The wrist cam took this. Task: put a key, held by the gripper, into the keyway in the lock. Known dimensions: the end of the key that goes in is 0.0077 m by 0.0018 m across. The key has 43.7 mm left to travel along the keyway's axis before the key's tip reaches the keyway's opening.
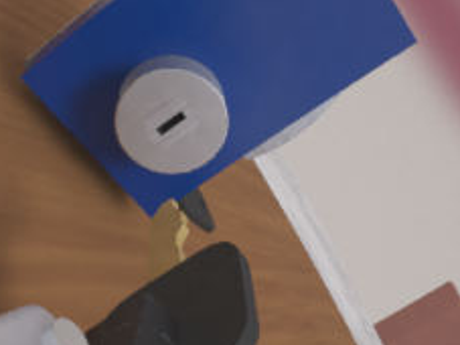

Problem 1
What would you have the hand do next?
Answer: It's lined up and straight, so slide it straight in.
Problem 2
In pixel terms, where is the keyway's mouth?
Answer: (171, 123)
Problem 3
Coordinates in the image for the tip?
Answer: (170, 204)
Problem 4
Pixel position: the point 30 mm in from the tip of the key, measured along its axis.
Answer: (168, 296)
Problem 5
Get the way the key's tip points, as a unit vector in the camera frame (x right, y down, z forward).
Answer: [0.05, -0.58, 0.81]
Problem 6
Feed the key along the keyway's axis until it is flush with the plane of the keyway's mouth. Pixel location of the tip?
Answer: (171, 123)
